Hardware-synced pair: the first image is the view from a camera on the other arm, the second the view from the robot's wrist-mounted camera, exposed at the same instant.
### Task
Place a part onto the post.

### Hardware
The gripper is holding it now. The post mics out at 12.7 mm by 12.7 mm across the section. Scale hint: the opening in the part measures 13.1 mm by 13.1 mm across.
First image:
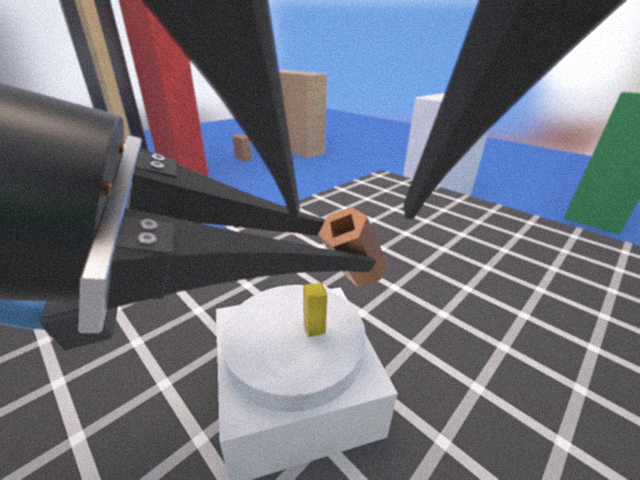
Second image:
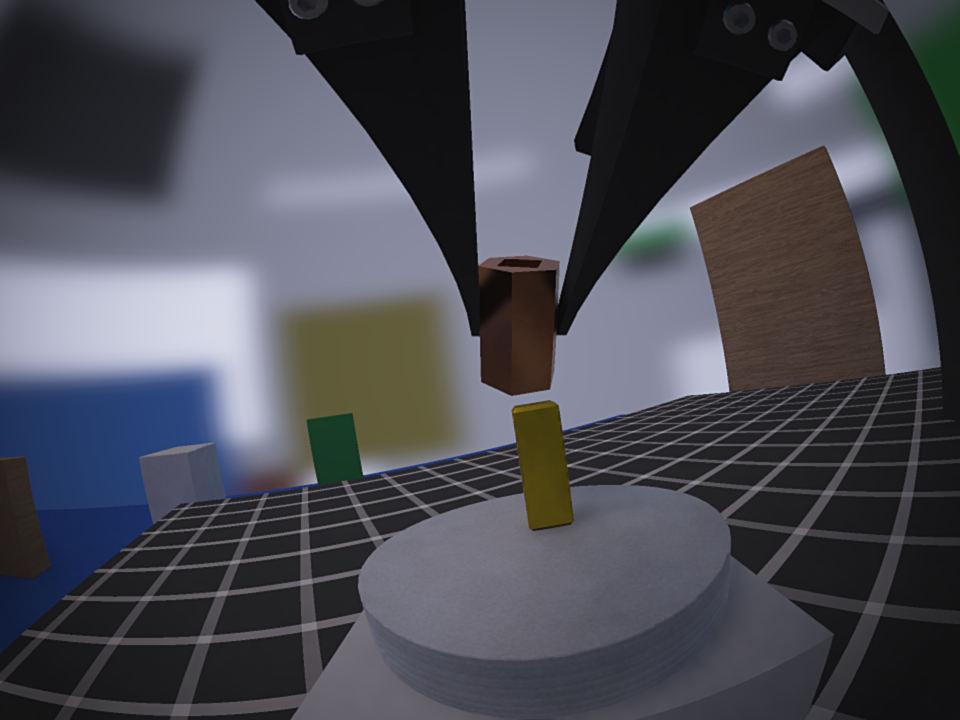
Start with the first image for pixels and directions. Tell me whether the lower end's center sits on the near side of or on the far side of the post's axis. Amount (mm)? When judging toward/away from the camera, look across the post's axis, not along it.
14 mm to the far side

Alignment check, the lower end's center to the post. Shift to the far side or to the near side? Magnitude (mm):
14 mm to the near side

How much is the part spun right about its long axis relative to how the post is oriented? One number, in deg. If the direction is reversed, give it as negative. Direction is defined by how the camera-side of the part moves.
-14

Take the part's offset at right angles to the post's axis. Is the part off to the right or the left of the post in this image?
The right

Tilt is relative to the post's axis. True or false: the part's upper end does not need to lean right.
false

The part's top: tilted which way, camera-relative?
Toward the camera.

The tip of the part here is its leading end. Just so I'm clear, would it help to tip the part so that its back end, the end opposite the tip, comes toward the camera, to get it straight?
No
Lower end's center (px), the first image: (365, 268)
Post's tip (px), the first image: (315, 288)
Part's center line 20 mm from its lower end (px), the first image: (355, 249)
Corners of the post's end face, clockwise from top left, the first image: (304, 284), (321, 282), (326, 292), (308, 295)
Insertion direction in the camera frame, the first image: [-0.02, 0.86, 0.51]
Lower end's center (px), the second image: (518, 377)
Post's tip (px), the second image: (533, 403)
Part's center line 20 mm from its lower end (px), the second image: (519, 325)
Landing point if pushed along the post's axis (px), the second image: (522, 399)
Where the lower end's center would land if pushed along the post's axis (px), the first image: (364, 278)

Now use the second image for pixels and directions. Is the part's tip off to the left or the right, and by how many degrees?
The left, 9°

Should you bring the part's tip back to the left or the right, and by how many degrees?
The right, 9°
